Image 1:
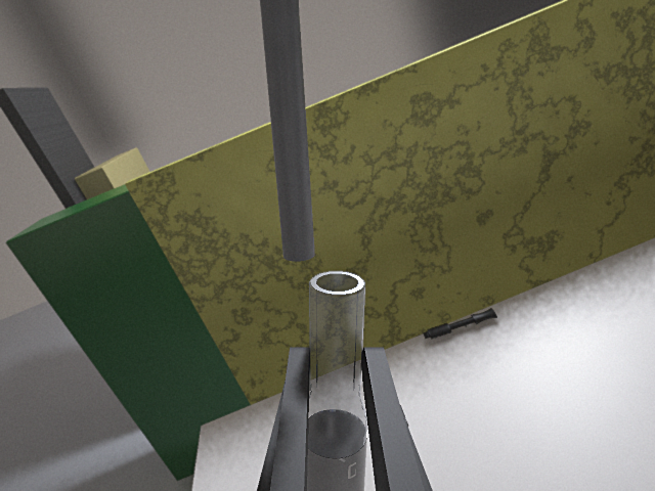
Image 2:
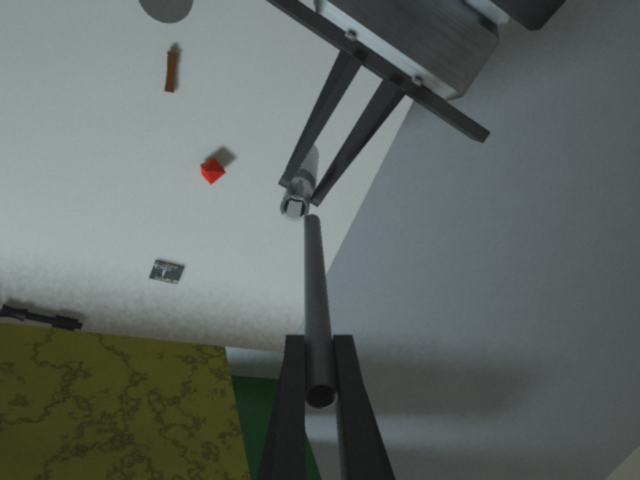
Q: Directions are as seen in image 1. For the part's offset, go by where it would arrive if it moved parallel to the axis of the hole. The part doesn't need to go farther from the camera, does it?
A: Yes, it does.
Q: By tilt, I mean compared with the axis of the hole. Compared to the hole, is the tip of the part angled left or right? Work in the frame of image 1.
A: Right.
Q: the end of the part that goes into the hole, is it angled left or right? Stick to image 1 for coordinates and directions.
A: right
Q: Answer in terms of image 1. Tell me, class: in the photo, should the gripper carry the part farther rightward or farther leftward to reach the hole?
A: It should carry it farther rightward.
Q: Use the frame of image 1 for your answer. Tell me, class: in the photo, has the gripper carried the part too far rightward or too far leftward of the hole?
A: It has carried it too far leftward.
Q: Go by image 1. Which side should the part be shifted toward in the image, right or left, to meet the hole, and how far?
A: Right, 9 mm
